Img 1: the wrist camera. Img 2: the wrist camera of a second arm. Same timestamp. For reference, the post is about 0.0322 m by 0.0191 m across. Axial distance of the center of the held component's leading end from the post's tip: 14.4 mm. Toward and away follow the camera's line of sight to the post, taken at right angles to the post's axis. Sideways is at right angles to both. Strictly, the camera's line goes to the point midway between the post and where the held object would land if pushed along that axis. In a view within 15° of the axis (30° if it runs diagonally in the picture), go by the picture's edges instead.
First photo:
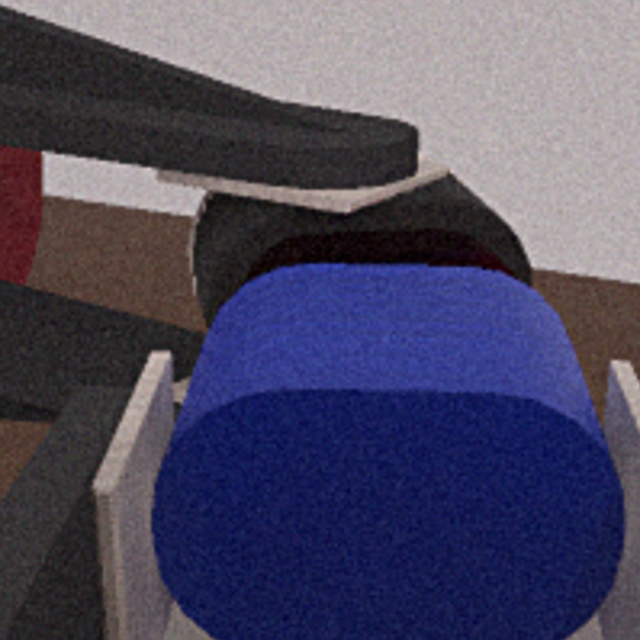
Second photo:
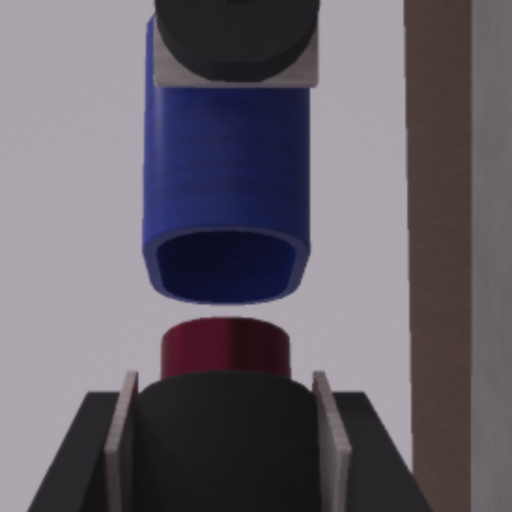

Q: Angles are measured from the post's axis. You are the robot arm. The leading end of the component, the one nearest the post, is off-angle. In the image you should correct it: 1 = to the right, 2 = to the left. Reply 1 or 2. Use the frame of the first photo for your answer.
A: 2
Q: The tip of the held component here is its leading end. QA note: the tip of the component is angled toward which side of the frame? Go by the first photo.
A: Right
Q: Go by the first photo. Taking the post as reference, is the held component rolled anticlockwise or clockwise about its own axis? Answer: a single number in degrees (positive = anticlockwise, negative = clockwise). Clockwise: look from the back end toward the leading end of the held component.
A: 0
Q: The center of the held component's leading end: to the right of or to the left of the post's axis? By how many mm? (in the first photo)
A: 3.0 mm left
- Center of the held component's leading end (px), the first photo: (387, 382)
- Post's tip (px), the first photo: (390, 335)
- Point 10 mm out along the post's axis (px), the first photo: (410, 365)
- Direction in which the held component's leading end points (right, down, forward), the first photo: [0.02, -0.44, 0.90]
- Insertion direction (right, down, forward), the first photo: [-0.19, -0.43, 0.88]
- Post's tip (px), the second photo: (225, 364)
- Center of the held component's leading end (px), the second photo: (225, 271)
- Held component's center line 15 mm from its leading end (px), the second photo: (226, 180)
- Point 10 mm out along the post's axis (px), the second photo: (224, 307)
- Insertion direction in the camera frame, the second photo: [0.00, 0.95, -0.30]
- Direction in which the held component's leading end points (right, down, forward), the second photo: [-0.01, 1.00, -0.10]
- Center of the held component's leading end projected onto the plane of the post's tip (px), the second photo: (226, 355)
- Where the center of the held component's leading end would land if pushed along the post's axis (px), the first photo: (360, 337)
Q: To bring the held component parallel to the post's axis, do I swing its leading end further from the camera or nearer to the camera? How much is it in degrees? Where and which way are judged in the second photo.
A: 12° nearer
